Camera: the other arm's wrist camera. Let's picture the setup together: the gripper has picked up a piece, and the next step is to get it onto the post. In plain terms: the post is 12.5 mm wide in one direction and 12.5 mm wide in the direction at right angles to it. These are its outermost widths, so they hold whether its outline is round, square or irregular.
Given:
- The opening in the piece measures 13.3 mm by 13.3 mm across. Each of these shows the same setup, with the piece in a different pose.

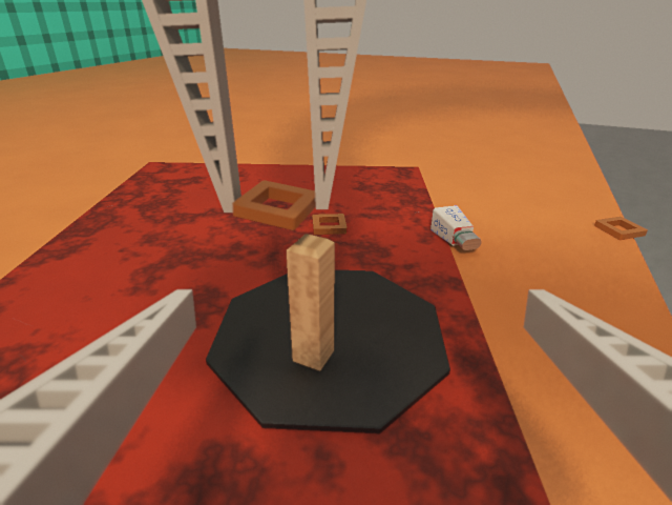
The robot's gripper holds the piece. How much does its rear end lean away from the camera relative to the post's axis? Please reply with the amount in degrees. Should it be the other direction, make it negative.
-2

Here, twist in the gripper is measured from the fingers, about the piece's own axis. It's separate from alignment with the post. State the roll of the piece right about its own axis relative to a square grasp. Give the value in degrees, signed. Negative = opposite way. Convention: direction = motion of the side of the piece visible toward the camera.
-19
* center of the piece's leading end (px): (277, 209)

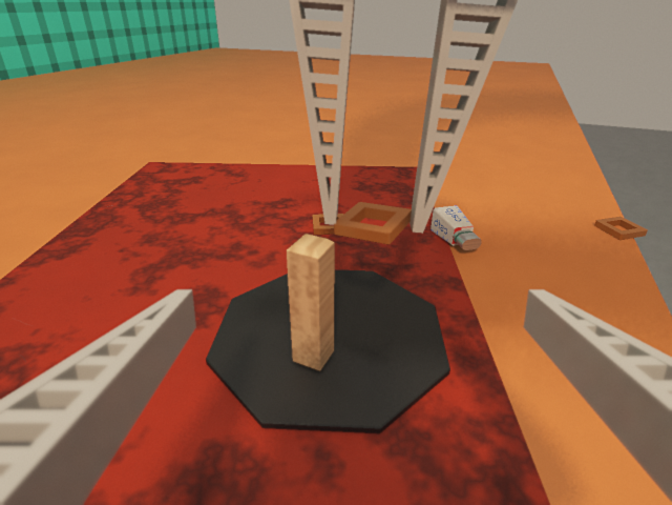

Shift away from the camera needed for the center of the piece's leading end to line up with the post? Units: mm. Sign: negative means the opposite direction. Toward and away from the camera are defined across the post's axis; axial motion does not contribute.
-9.6

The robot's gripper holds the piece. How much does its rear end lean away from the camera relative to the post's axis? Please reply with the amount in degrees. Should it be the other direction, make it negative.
2

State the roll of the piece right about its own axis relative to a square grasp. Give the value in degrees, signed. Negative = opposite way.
-25
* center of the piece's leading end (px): (373, 227)

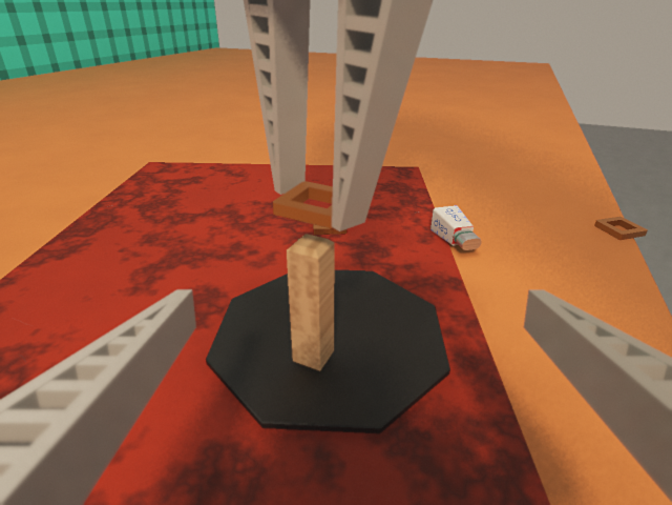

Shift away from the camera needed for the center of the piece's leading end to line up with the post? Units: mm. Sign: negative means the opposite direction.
1.2

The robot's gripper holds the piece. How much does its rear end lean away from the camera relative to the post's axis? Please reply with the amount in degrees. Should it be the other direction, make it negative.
0

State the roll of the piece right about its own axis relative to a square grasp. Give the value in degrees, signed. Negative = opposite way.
27
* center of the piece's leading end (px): (317, 209)

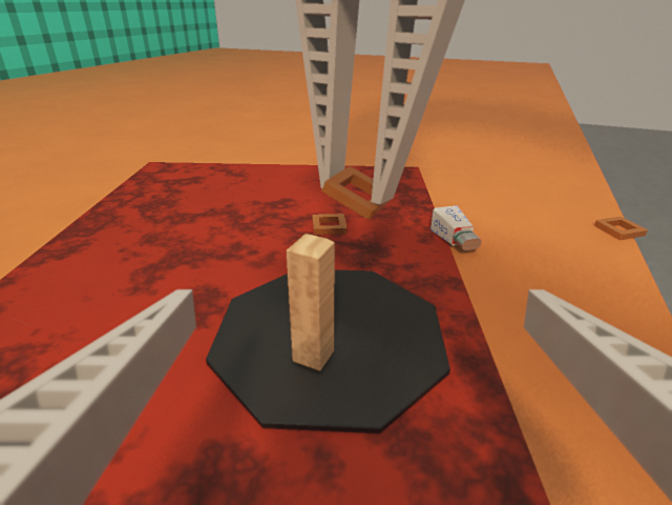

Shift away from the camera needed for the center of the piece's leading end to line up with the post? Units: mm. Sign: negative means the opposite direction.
-25.4

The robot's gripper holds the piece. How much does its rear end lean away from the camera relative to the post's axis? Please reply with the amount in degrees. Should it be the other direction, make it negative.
-9

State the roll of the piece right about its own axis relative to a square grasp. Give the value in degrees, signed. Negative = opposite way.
7
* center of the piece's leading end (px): (356, 196)

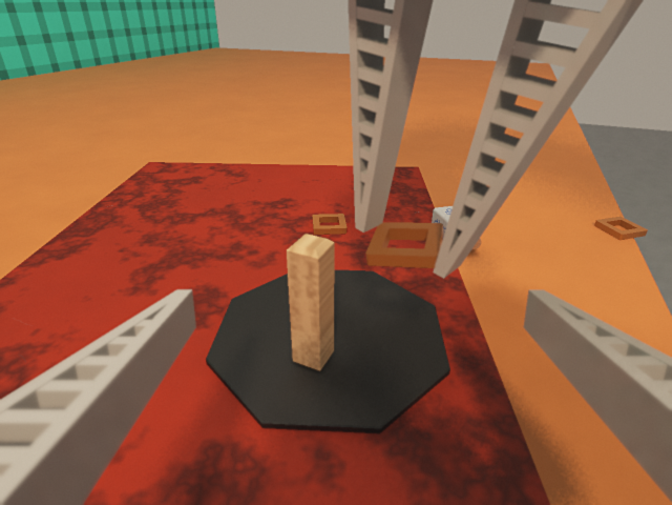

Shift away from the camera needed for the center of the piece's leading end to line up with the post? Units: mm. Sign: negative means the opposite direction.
8.8

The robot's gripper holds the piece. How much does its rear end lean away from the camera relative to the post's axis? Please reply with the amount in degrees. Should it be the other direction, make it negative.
1

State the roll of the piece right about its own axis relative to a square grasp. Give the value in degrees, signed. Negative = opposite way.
27
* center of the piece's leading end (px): (406, 249)

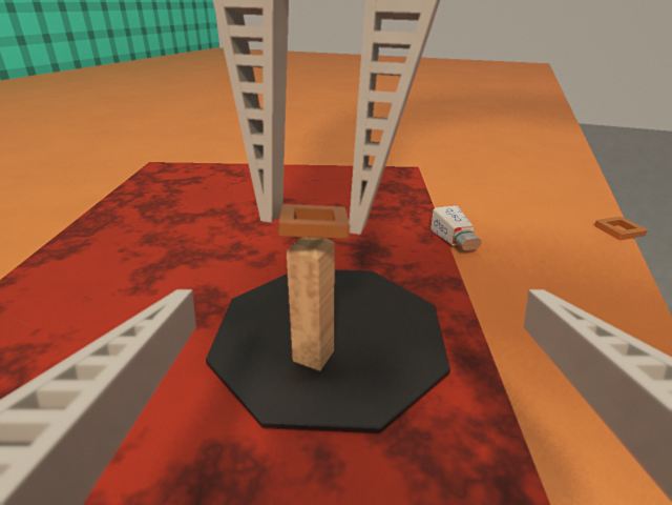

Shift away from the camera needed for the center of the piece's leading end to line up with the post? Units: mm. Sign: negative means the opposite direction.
5.1

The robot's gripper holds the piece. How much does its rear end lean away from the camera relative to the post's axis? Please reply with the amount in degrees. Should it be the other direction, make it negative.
9

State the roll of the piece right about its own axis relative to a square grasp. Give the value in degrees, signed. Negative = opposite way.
17
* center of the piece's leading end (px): (313, 227)

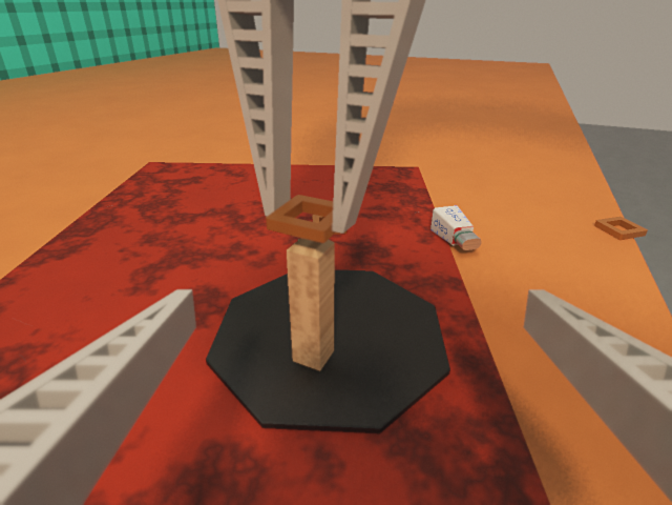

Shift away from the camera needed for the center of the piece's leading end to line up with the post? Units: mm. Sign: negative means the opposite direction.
0.0

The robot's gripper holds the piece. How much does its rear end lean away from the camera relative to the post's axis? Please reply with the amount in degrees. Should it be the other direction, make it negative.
0

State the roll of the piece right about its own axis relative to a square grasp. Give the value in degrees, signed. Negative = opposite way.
0
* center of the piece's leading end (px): (310, 223)
